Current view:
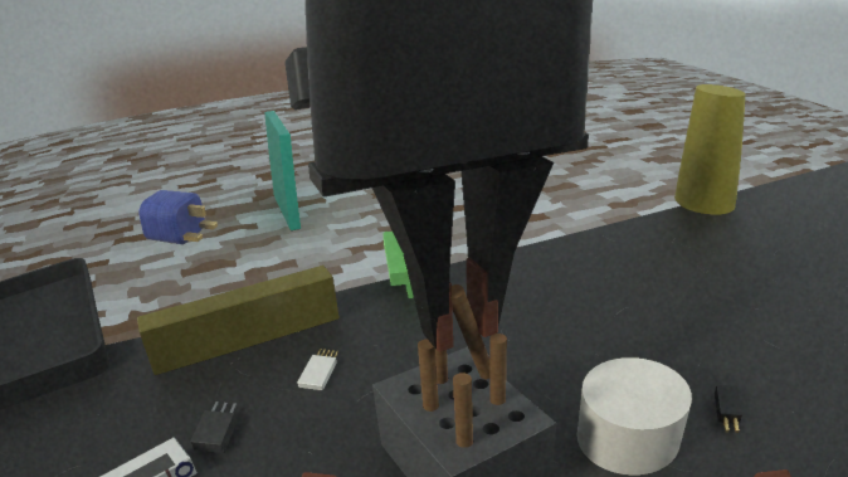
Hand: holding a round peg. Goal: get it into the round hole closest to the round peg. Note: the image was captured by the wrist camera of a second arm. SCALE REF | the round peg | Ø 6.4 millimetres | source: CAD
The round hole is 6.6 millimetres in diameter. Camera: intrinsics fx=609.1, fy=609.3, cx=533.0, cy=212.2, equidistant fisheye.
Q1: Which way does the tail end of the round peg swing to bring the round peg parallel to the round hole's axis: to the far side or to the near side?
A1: far side
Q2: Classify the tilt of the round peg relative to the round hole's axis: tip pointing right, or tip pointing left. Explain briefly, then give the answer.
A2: Tip at (486, 372)
50 mm back along its center line: (456, 296)
If it were straight, that would be at (486, 267)
The difference has a component of 29.5 px left
At about 2.77 px/mm, that's 29.5 / 2.77 = 10.6 mm
Its tail end leans asin(10.6 / 50) = 12° that way, so its tip points right
=> right
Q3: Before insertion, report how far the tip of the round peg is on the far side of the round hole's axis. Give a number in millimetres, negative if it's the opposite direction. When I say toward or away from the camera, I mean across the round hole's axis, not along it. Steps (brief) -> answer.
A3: Tip at (486, 372), round hole at (480, 384)
Gap along the axis ≈ 6.7 mm
Pushed straight in, it lands at (486, 384)
Its miss has a component of 1.0 px to the near side
Scale that way ≈ 1.53 px/mm
Offset = 1.0 / 1.53 = 0.7 mm
=> -0.7
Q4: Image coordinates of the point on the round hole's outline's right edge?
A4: (488, 384)
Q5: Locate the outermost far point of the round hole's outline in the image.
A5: (480, 379)
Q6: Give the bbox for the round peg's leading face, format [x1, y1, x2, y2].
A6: [479, 366, 494, 379]
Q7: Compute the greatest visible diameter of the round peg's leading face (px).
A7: 15
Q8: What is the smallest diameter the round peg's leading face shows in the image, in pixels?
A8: 13
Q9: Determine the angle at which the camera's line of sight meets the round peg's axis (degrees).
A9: 35
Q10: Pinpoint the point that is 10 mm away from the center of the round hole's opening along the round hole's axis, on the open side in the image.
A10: (480, 365)
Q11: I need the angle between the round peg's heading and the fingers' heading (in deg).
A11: 21
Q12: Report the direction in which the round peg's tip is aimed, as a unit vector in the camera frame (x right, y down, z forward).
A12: [0.16, 0.73, 0.66]
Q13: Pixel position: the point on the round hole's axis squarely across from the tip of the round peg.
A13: (480, 371)
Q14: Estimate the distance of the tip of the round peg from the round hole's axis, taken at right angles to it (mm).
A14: 2.7
